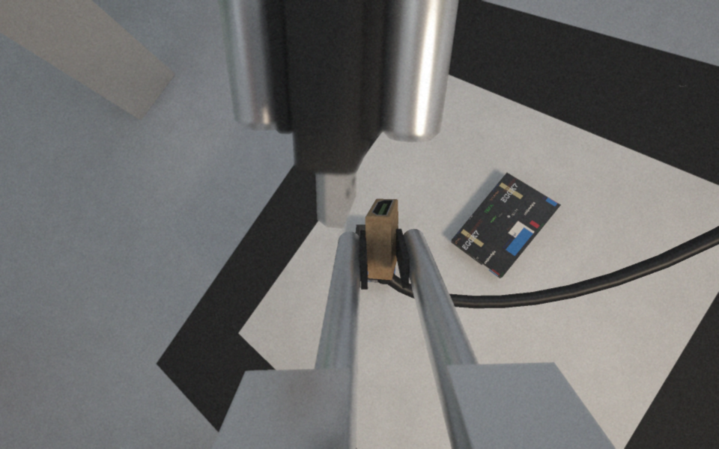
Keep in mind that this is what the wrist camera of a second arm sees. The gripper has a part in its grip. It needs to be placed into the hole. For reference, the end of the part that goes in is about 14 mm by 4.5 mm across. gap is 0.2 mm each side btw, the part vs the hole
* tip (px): (337, 210)
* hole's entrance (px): (382, 207)
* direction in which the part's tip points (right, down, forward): [-0.03, 0.90, 0.44]
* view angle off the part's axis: 67°
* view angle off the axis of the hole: 69°
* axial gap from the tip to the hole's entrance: 20 mm
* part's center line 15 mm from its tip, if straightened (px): (328, 117)
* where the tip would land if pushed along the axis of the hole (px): (346, 302)

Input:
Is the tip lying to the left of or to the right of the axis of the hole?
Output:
left

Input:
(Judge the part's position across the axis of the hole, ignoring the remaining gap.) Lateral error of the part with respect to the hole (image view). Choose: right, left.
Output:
Left

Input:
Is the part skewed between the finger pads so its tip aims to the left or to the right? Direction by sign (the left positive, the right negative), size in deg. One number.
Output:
0

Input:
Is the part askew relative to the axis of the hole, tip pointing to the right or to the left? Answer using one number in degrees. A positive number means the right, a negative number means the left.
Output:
-5

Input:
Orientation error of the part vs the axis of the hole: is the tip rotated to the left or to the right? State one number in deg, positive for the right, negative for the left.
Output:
-5

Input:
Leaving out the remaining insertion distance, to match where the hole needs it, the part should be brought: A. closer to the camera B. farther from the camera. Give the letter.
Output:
B

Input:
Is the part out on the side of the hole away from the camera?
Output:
No

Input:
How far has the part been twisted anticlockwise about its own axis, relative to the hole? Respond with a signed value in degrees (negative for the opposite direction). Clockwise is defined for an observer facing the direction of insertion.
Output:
7

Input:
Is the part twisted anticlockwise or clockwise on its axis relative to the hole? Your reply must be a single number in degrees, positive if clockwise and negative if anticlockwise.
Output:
-7

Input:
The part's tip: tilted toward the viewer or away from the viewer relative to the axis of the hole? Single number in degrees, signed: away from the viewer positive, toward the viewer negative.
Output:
1
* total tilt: 5°
